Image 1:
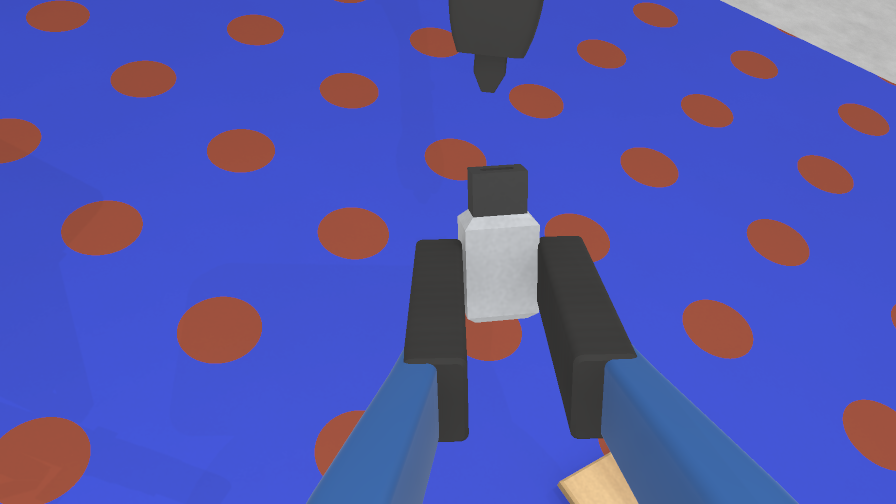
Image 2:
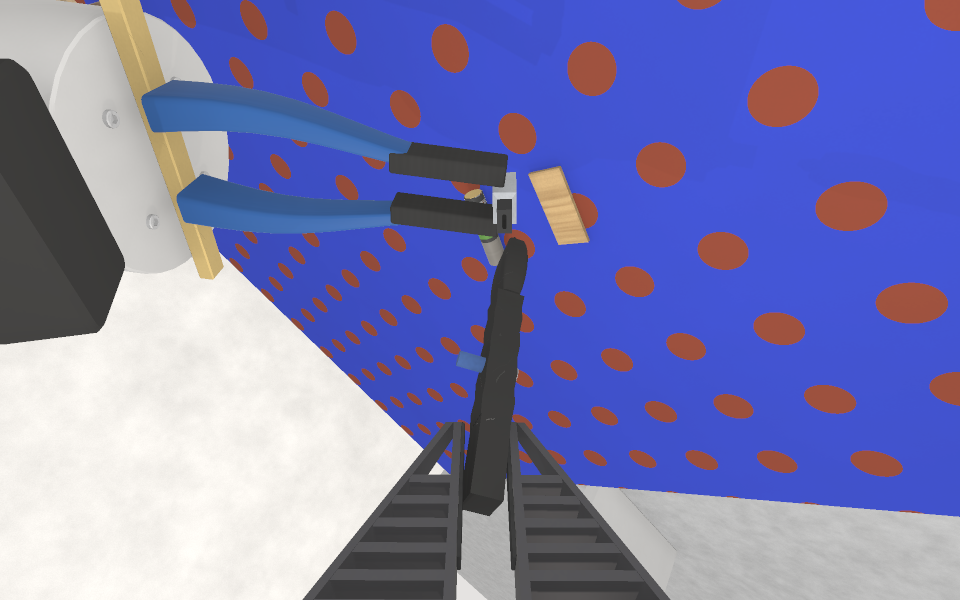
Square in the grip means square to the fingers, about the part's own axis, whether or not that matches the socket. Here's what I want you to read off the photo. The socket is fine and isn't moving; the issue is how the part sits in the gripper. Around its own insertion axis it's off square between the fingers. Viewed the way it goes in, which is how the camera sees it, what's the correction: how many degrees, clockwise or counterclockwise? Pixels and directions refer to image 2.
16.3 degrees counterclockwise

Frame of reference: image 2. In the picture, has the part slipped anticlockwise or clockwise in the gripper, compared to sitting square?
clockwise

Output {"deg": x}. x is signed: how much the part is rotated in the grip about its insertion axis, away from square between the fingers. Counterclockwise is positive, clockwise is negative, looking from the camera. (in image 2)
{"deg": -16.3}

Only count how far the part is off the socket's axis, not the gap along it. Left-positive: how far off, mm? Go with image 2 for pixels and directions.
-2.8 mm

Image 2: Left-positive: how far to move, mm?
2.8 mm

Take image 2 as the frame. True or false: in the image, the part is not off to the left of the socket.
True

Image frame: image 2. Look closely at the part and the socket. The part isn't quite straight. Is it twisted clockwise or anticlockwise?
clockwise

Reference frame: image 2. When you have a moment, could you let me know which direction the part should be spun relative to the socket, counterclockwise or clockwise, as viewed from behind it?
Counterclockwise

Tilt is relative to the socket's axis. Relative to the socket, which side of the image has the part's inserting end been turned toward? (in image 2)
Right

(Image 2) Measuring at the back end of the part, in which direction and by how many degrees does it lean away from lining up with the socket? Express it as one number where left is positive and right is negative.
+4.8°

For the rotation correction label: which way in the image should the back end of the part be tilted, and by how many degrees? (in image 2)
Right, 4.8°

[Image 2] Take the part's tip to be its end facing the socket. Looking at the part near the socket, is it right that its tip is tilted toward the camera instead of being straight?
Yes

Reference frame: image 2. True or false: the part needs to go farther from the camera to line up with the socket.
True

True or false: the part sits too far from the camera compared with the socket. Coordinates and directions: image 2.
False
